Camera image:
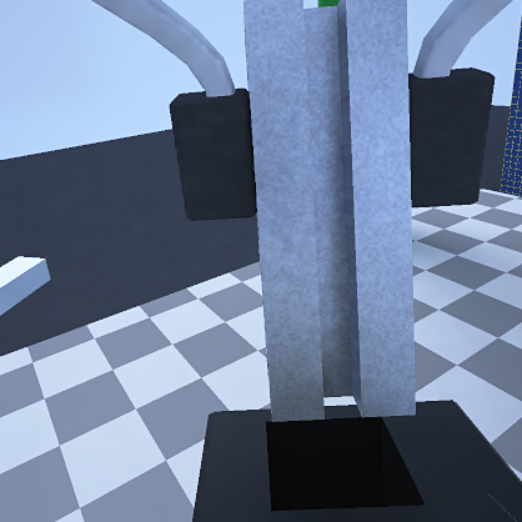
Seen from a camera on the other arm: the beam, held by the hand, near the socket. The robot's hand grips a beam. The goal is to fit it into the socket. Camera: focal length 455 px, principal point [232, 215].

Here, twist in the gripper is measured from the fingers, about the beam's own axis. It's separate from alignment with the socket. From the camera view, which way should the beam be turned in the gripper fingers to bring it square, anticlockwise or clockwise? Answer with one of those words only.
clockwise
